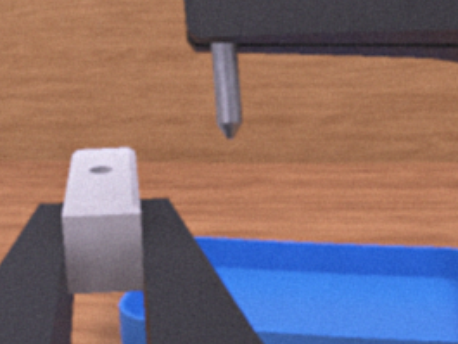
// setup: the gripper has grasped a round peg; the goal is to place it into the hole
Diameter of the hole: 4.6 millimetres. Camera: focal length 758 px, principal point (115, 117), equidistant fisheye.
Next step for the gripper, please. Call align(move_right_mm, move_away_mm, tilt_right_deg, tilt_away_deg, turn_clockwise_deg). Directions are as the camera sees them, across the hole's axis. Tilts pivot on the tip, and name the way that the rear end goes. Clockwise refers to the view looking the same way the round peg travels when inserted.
align(-23.1, 18.0, 2, -19, 0)
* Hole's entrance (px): (100, 169)
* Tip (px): (230, 138)
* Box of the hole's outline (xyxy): [88, 166, 112, 173]
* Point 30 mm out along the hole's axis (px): (91, 13)
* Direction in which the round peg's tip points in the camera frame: [0.06, 1.00, -0.08]
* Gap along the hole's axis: 11 mm
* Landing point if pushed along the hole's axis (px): (231, 198)
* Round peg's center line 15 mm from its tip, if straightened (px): (229, 48)
